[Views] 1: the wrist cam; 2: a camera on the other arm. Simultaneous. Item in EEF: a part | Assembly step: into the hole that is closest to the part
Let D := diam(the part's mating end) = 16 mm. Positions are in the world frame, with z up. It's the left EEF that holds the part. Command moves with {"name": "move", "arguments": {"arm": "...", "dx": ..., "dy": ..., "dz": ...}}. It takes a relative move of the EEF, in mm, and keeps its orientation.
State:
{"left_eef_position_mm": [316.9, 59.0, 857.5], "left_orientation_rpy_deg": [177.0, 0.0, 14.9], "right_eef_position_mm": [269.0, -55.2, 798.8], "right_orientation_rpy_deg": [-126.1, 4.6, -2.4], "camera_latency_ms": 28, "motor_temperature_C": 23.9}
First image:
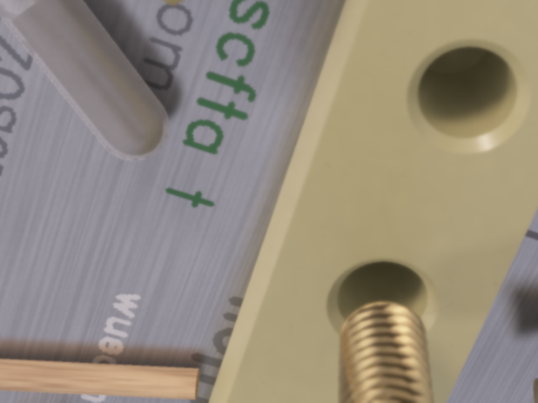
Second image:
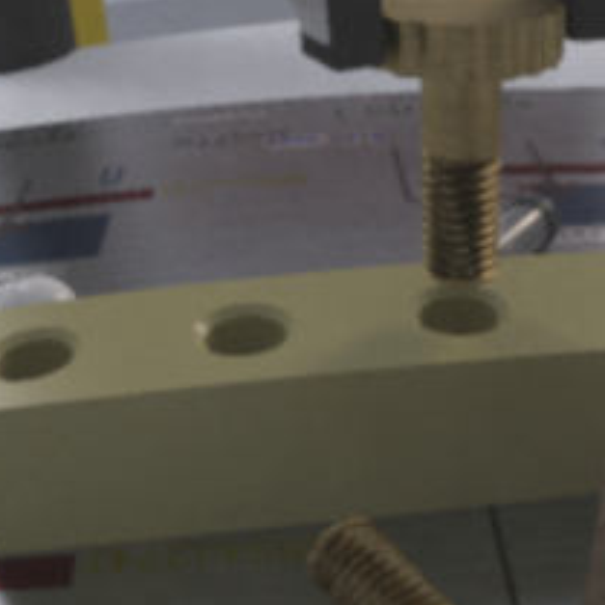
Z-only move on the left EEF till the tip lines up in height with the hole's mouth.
{"name": "move", "arguments": {"arm": "left", "dx": 0.0, "dy": 0.0, "dz": -9.0}}
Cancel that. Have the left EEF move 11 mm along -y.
{"name": "move", "arguments": {"arm": "left", "dx": 0.0, "dy": -11.0, "dz": 0.0}}
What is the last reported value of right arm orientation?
[-126.1, 4.6, -2.4]
